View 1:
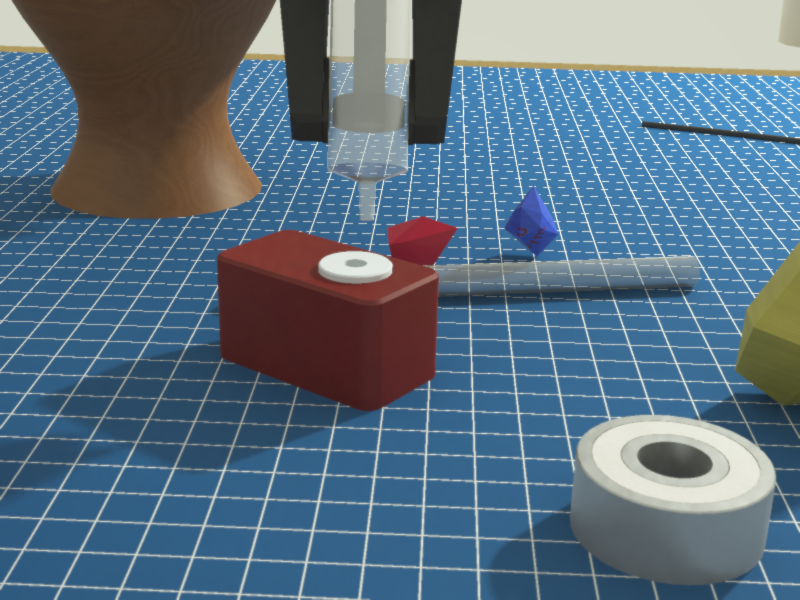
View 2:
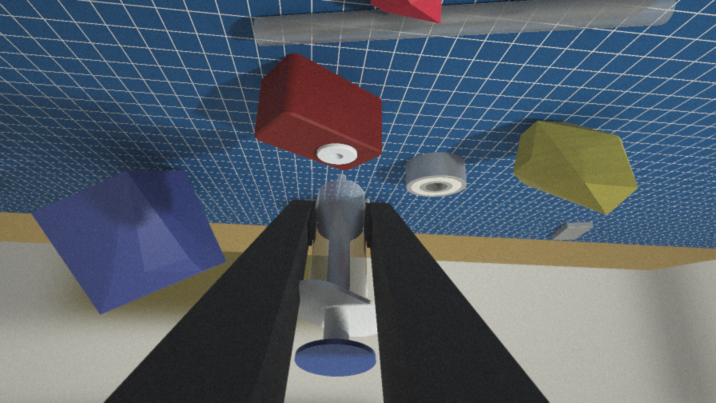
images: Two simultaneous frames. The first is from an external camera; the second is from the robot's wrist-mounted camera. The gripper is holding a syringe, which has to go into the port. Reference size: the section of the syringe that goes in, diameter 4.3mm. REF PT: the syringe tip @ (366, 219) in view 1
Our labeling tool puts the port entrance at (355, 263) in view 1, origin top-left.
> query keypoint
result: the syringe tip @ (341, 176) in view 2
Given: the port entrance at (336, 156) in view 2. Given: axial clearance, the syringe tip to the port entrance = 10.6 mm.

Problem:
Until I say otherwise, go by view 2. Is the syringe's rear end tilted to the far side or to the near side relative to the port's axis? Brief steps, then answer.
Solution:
If it were straight, the syringe would be seen about 68° from end-on
It's seen about 42° from end-on
Its rear end leans 68 - 42 = 26° to the near side, so its tip points to the far side
Answer: near side
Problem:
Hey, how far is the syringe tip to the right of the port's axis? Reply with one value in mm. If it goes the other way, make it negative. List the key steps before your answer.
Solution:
Tip at (341, 176), port at (336, 156)
Gap along the axis ≈ 10.6 mm
Pushed straight in, it lands at (342, 154)
Its miss has a component of 5.8 px right
Scale that way ≈ 2.23 px/mm
Offset = 5.8 / 2.23 = 2.6 mm
Answer: 2.6
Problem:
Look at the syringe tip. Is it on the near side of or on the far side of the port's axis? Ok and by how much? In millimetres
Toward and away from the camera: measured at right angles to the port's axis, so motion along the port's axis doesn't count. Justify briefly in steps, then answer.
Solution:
View 2: tip at (341, 176), port at (336, 156)
View 1: tip at (366, 219), port at (355, 263)
Let g be the gap along the axis, d the offset away from view 2's camera, and s the offset to the right in view 2
s ≈ 2.6 mm
In view 2 it looks 8.8 mm out along the axis: 0.9 g + 0.43 d = 8.8
In view 1 it looks 10.5 mm out along the axis: 0.94 g - 0.34 d - 0.01 s = 10.5
Solving: g = 10.6 mm, d = -1.7 mm
Answer: 1.7 mm to the near side
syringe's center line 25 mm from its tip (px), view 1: (368, 117)
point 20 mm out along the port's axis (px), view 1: (356, 184)
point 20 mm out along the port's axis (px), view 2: (335, 198)
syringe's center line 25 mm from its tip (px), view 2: (340, 219)
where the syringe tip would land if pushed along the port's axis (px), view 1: (366, 260)
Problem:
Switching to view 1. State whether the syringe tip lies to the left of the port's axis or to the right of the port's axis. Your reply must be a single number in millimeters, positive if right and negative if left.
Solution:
2.6
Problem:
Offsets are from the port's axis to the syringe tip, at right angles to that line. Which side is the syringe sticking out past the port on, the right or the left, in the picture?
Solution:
right
